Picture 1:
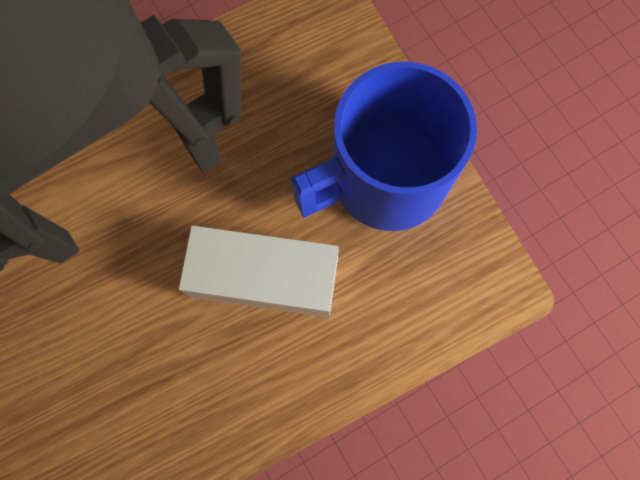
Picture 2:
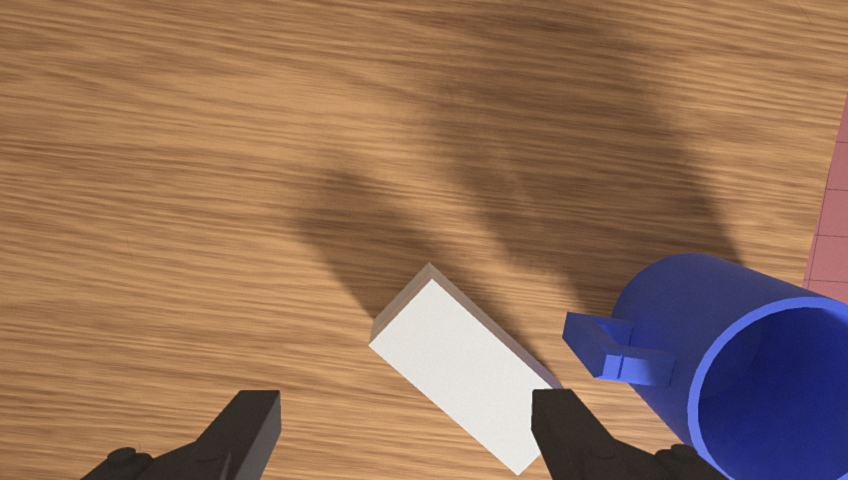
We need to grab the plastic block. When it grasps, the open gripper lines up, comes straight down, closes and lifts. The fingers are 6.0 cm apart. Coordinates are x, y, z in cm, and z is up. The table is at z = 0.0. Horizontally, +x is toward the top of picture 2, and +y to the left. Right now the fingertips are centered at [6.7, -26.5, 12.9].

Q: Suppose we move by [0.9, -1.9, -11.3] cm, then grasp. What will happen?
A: It slips out as the fingers close.

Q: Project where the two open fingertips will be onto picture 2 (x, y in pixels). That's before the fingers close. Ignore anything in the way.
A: [381, 272] and [519, 272]

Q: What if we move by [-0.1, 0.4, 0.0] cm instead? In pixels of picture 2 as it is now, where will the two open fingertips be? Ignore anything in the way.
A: [263, 416] and [514, 415]

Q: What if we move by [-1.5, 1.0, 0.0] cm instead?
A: [241, 470] and [488, 468]
